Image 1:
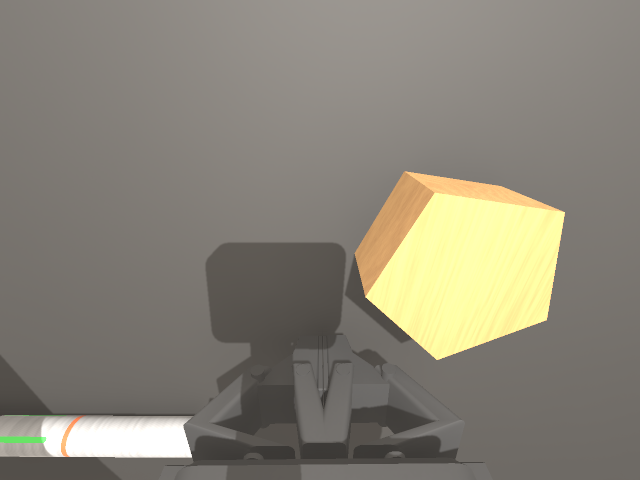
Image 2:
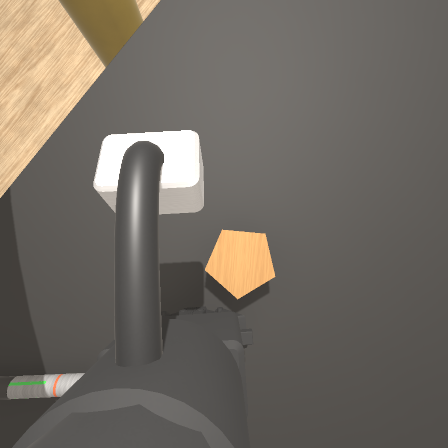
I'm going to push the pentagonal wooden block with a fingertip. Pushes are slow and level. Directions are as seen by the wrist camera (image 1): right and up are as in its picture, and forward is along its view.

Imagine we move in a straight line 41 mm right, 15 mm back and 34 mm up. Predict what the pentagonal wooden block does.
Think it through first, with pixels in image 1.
The push goes from (322, 353) to (437, 274).
In image 1, it goes mostly right.
The center of mass is at (448, 259). Projected to the push's height, it's at (437, 247).
The push's line passes below the center of mass.
Pushing right, below the center of mass, turns it counterclockwise.
Answer: It slides, and turns counterclockwise by about 45° (seen from above).
